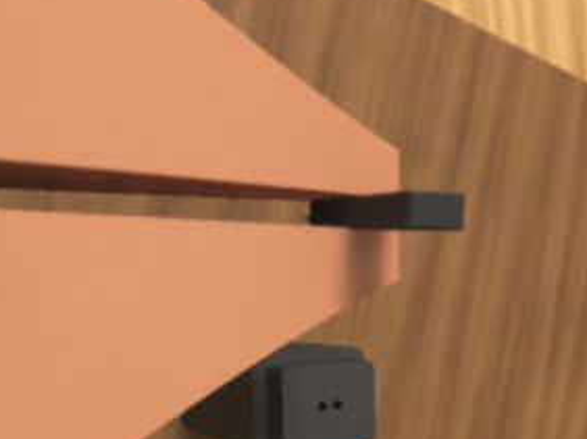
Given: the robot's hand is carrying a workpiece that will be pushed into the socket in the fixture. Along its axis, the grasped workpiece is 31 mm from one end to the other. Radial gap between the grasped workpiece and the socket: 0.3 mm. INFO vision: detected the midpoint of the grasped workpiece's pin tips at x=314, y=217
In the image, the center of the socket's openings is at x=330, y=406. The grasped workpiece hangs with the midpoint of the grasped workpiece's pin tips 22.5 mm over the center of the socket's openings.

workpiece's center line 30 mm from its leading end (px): x=432, y=210
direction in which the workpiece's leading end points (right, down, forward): [-0.51, -0.03, 0.86]
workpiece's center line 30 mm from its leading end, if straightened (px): x=446, y=190
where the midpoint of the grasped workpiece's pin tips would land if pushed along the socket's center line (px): x=249, y=230
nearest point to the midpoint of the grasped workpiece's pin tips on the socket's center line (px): x=405, y=422
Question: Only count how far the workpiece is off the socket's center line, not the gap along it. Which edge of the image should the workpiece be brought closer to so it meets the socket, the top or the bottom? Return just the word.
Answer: bottom
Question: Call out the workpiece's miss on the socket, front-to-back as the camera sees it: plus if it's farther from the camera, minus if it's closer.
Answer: -14.4 mm
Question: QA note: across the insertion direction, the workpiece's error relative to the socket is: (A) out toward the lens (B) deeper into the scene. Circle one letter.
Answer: A
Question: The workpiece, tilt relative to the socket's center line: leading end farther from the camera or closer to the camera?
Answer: farther
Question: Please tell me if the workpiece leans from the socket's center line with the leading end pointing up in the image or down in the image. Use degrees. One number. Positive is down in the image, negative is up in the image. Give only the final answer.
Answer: -4
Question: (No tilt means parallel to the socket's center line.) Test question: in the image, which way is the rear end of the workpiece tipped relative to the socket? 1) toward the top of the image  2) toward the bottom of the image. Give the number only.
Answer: 2
